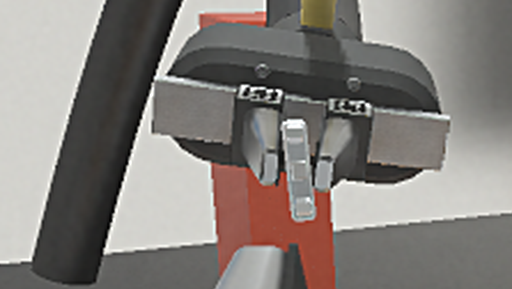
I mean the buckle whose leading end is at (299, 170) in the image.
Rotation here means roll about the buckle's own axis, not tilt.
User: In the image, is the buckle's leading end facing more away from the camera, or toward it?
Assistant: Toward
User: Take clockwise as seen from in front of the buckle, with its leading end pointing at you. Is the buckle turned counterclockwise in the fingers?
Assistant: Yes
